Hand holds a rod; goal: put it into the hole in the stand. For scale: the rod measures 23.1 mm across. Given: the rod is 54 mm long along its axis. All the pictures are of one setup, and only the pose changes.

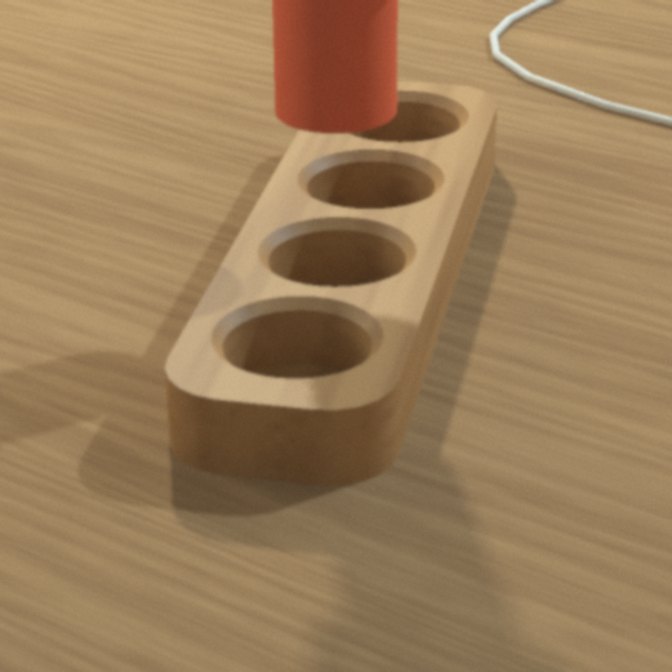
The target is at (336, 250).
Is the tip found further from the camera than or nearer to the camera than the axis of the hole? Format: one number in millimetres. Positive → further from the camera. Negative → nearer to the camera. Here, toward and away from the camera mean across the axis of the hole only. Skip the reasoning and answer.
0.0
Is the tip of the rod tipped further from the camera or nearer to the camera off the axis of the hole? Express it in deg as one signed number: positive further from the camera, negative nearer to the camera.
0
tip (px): (335, 110)
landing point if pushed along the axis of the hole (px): (336, 250)

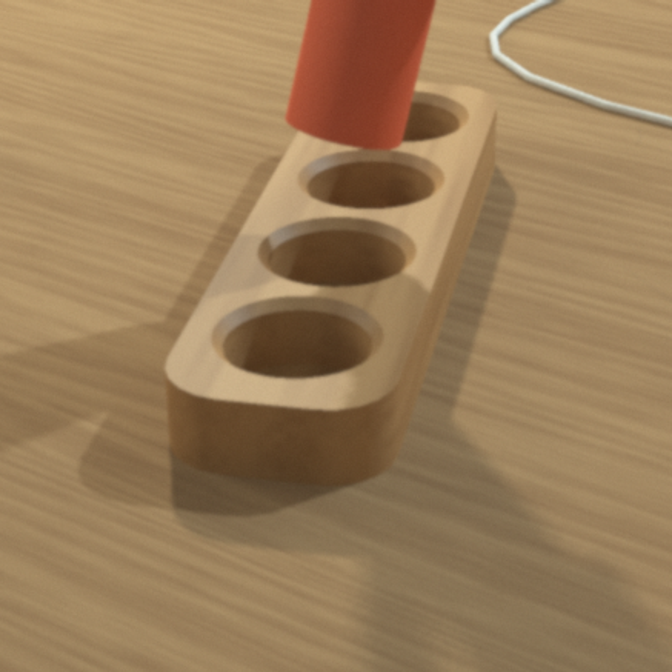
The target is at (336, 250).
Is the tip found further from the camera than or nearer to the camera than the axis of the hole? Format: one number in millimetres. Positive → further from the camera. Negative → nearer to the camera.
6.9
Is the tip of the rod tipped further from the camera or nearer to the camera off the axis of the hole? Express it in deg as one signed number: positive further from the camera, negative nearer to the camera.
-9
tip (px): (343, 130)
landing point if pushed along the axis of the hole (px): (343, 235)

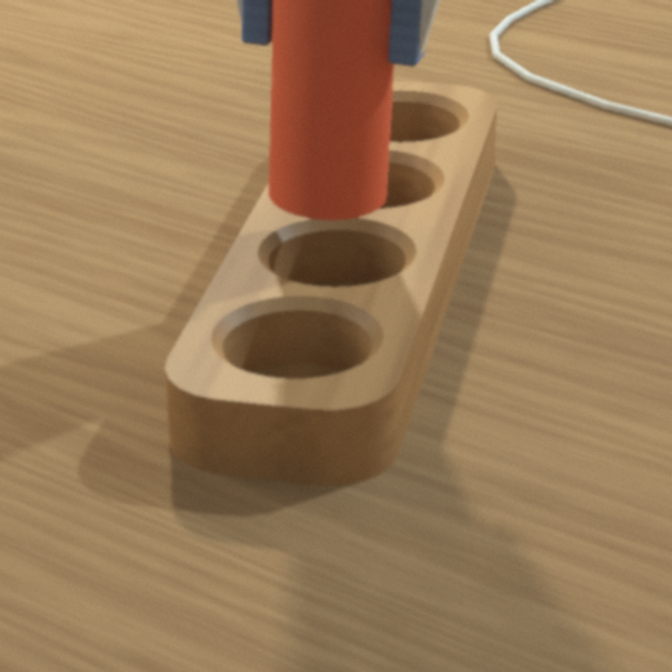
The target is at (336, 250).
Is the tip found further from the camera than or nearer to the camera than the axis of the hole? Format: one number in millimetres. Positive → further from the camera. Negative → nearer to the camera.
3.5
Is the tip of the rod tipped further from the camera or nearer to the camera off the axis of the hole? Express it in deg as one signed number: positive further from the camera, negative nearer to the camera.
1
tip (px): (327, 194)
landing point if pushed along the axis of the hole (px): (327, 243)

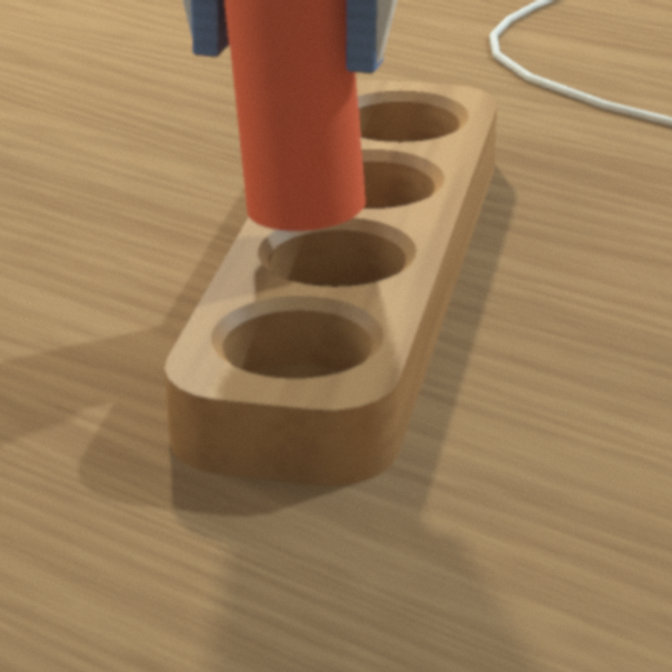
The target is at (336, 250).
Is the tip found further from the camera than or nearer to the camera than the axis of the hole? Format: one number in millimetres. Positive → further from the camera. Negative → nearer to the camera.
0.3
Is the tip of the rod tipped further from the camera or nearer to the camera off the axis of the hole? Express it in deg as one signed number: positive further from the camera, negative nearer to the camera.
-1
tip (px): (305, 206)
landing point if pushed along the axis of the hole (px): (306, 250)

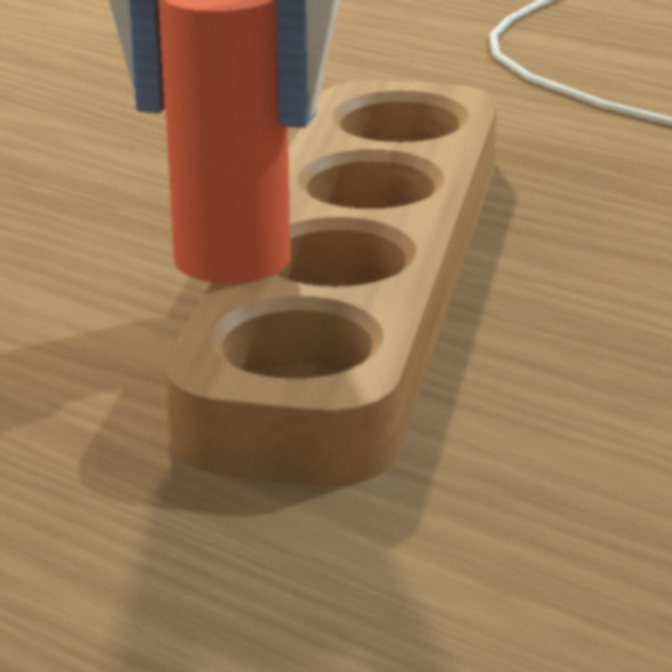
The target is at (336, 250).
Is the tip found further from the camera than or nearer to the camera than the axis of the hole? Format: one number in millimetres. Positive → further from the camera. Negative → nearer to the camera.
-1.9
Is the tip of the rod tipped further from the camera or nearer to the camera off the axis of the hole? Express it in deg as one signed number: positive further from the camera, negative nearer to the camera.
0
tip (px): (232, 256)
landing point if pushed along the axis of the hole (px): (232, 257)
